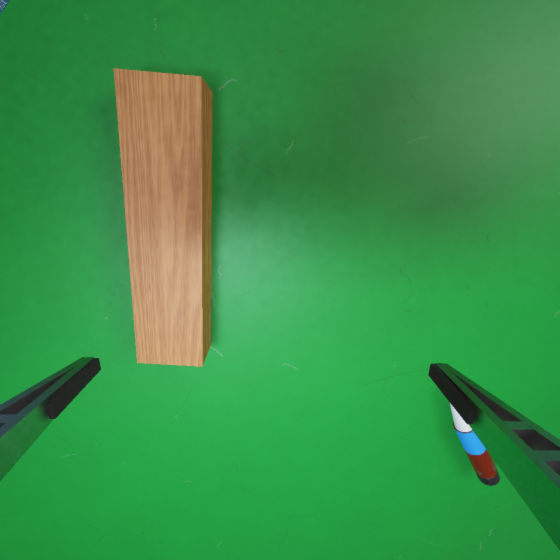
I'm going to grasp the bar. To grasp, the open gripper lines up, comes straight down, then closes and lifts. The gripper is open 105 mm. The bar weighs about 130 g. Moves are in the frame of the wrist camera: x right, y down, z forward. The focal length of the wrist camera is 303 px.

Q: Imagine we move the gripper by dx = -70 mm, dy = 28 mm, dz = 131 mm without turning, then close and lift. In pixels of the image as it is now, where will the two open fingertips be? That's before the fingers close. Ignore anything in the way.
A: (111, 352) and (251, 355)

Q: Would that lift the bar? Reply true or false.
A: false

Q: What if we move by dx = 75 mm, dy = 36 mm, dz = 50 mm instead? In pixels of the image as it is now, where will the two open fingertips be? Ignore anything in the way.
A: (318, 409) and (532, 412)

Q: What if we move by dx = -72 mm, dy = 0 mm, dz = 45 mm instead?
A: (3, 336) and (229, 340)

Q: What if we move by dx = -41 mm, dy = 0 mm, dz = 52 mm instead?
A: (79, 334) and (295, 338)

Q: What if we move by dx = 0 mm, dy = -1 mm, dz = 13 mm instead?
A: (122, 349) and (411, 354)

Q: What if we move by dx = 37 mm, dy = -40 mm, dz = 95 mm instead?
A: (249, 257) and (414, 261)

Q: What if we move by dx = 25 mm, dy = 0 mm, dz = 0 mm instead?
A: (179, 363) and (505, 368)

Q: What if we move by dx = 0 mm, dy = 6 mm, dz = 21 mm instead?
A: (133, 363) and (402, 368)

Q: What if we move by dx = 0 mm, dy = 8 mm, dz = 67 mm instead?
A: (174, 344) and (368, 348)
